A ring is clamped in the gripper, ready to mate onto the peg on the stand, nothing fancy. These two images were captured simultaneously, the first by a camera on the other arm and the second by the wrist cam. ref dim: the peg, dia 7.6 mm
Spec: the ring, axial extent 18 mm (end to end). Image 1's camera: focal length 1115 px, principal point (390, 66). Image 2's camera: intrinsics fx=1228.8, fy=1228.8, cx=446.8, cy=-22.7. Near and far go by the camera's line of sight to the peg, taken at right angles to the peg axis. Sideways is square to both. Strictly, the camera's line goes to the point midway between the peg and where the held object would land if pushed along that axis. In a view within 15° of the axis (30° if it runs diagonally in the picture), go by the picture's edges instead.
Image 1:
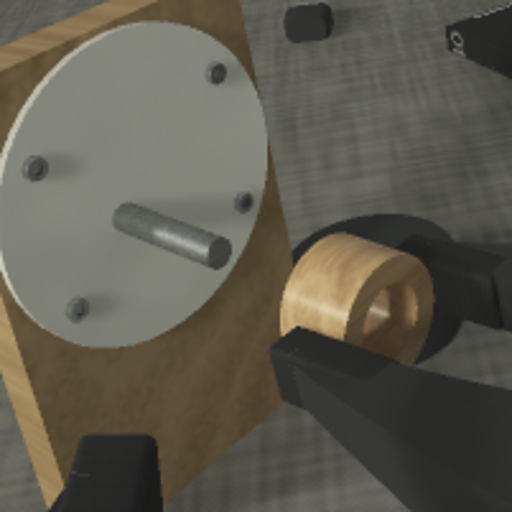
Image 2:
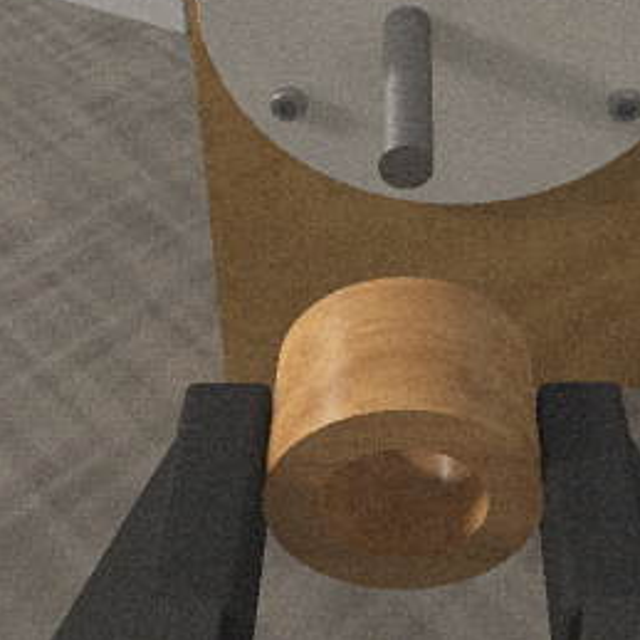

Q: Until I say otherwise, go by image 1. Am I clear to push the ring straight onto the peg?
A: Yes. It's lined up and straight, so guide it straight on.
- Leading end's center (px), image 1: (327, 298)
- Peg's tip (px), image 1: (219, 253)
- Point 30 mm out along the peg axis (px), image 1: (312, 289)
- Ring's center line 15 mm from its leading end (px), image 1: (380, 318)
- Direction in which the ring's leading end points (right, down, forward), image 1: [-0.76, -0.15, 0.63]
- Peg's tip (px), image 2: (406, 167)
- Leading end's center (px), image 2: (404, 367)
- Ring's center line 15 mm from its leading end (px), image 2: (403, 481)
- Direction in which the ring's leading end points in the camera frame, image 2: [-0.02, -0.51, 0.86]
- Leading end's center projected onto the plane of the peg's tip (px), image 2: (406, 172)
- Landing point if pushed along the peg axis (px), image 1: (220, 256)
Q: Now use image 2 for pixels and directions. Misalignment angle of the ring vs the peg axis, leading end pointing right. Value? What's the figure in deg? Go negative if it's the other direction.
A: 0
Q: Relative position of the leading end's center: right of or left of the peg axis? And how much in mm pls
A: 0 mm
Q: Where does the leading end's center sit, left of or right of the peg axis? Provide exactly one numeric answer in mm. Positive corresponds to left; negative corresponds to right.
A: 0
